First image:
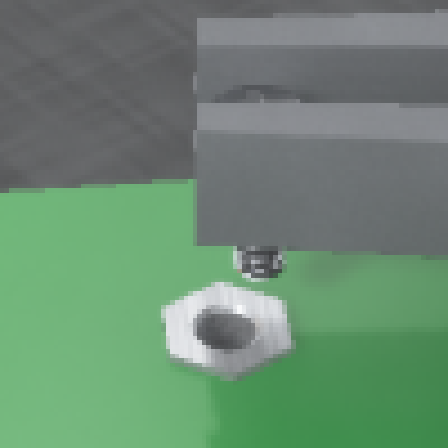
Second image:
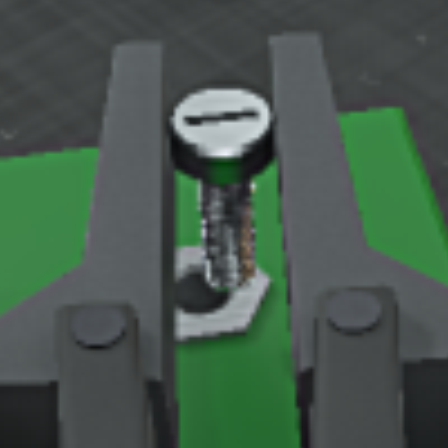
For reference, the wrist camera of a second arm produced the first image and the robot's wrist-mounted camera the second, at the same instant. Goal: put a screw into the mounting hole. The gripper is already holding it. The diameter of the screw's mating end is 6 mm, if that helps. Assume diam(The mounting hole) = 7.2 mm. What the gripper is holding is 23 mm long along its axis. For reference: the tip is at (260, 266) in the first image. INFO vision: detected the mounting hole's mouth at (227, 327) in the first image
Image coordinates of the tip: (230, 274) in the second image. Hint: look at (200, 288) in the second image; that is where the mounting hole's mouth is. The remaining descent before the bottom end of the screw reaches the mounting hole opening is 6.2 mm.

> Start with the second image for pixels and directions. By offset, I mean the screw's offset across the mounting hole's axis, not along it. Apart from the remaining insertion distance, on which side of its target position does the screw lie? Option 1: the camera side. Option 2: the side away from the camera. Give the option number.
1
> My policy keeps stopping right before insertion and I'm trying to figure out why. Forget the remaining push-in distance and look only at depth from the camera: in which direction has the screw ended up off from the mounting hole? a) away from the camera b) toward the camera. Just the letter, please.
b
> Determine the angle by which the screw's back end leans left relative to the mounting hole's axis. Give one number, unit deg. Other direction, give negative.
-1
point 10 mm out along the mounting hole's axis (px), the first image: (228, 262)
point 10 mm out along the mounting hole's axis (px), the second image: (194, 229)
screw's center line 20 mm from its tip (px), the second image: (222, 138)
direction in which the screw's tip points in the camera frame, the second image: [-0.02, 0.84, 0.54]
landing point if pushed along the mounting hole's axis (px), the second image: (234, 310)
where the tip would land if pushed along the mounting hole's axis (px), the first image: (259, 306)
